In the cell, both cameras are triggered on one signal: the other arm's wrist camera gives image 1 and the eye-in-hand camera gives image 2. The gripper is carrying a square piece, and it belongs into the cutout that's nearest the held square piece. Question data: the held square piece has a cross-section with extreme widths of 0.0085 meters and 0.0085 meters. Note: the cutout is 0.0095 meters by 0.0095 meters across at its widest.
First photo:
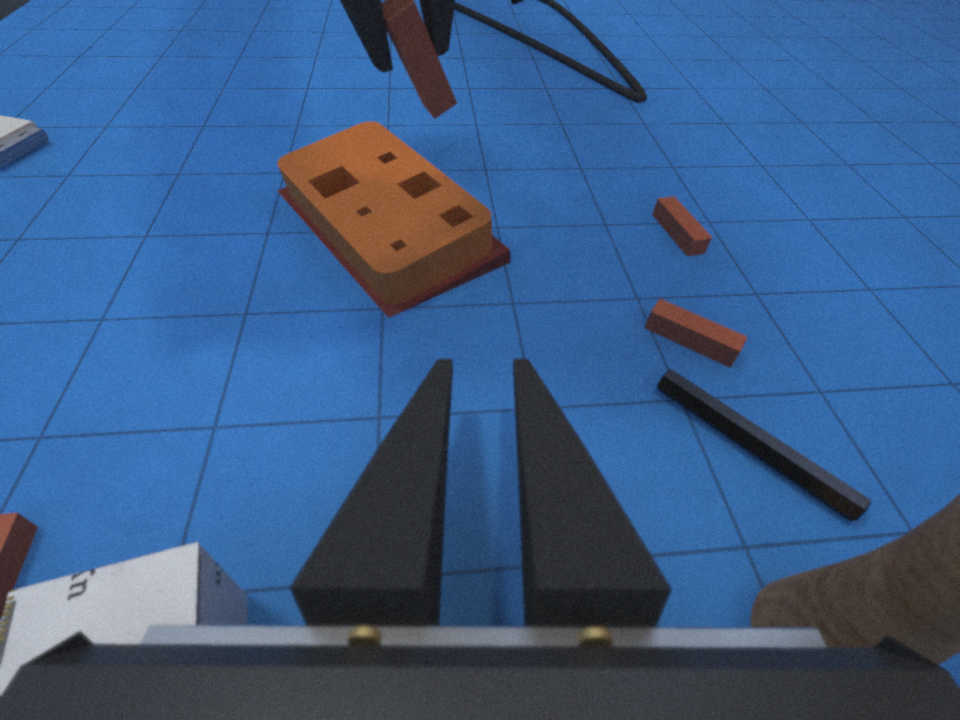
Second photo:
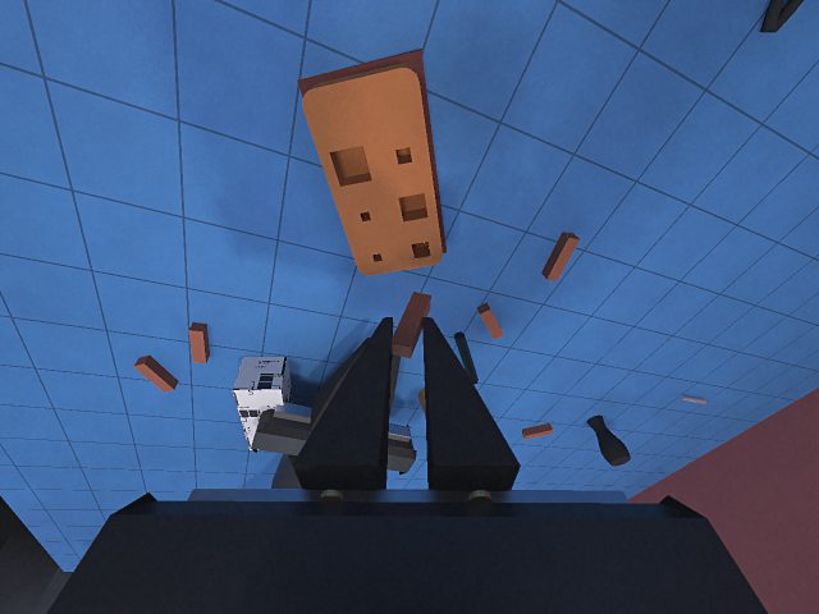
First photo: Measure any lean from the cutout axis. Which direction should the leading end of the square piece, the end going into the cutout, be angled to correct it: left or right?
left
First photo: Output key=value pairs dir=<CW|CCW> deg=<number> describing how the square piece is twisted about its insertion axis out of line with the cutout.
dir=CW deg=10
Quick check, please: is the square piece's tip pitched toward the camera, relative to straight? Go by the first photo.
No
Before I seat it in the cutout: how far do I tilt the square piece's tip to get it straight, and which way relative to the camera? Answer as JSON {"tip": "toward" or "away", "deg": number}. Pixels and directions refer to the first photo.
{"tip": "toward", "deg": 11}
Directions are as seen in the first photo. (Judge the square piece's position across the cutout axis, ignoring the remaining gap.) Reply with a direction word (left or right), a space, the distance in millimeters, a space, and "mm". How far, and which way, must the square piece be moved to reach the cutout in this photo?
right 1 mm
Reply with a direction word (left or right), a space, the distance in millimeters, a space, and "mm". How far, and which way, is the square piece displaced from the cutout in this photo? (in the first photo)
left 1 mm
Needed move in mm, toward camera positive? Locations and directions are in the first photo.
-1 mm
